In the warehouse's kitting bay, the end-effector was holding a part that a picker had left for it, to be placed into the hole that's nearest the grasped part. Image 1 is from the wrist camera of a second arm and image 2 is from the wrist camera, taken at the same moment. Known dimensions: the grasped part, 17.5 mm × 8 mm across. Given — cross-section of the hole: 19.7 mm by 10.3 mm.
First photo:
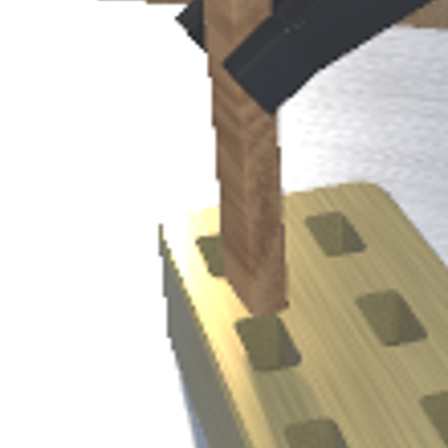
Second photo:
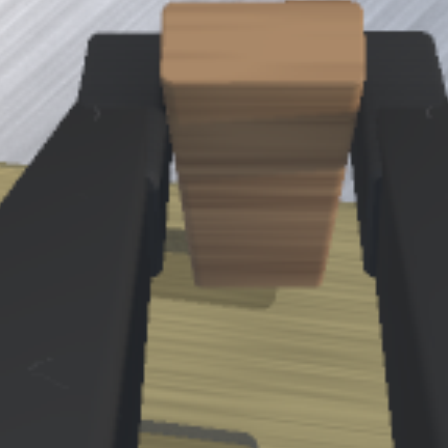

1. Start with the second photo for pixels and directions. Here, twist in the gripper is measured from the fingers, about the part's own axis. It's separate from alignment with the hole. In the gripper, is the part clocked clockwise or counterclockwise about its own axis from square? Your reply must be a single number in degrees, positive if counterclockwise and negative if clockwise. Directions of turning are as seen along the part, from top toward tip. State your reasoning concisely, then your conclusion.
Across its tip, its midline runs from (193, 259) to (322, 259)
Square in the fingers, that would run from (193, 259) to (322, 259)
So it's rolled about 0°
Answer: 0
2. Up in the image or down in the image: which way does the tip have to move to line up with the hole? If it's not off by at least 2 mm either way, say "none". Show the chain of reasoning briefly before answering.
Tip at (258, 259), hole at (208, 267)
Gap along the axis ≈ 7.6 mm
Pushed straight in, it lands at (257, 273)
Its miss has a component of 5.3 px down in the image
Scale that way ≈ 6.89 px/mm
Offset = 5.3 / 6.89 = 0.8 mm
Answer: none
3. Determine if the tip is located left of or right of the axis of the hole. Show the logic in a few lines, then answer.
Tip at (258, 259), hole at (208, 267)
Gap along the axis ≈ 7.6 mm
Pushed straight in, it lands at (257, 273)
Its miss has a component of 48.8 px right
Scale that way ≈ 7.08 px/mm
Offset = 48.8 / 7.08 = 6.9 mm
Answer: right
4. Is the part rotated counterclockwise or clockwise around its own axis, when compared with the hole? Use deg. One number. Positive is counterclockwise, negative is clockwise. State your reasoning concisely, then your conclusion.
Across its tip, its midline runs from (193, 259) to (322, 259)
Matched to the hole, that would run from (194, 251) to (322, 266)
So it's rolled about 7° counterclockwise
Answer: 7
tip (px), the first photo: (255, 293)
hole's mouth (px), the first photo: (267, 342)
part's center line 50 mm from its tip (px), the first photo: (241, 76)
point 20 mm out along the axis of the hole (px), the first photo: (262, 259)
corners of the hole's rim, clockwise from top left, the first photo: (231, 321), (277, 311), (305, 364), (256, 374)
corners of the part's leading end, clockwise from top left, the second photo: (194, 230), (321, 230), (323, 288), (193, 288)
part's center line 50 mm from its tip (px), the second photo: (260, 131)
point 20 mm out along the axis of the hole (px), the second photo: (204, 228)
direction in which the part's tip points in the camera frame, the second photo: [0.02, 0.39, 0.92]
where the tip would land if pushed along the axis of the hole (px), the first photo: (257, 323)
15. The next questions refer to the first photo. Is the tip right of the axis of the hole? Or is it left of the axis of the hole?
left
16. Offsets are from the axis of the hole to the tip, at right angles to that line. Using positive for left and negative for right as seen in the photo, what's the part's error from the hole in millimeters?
+1.8 mm
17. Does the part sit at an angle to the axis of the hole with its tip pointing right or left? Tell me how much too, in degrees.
0 deg
